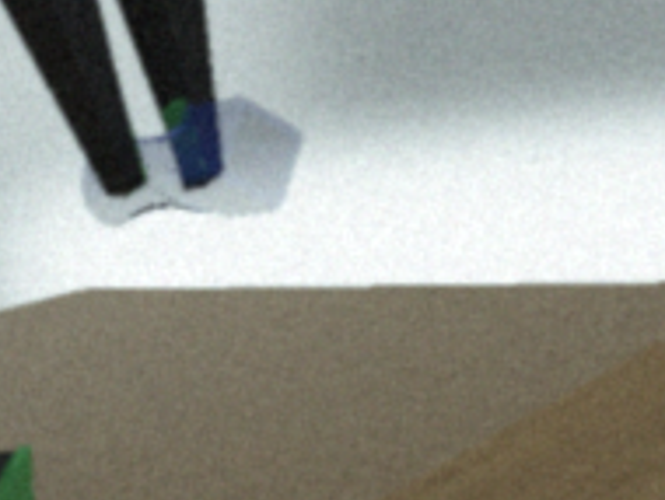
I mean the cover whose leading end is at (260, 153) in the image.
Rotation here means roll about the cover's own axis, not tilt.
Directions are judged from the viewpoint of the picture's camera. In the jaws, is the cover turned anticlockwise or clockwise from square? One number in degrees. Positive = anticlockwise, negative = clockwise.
-28
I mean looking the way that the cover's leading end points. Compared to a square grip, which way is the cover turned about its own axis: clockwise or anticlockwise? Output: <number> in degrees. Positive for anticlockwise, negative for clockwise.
28
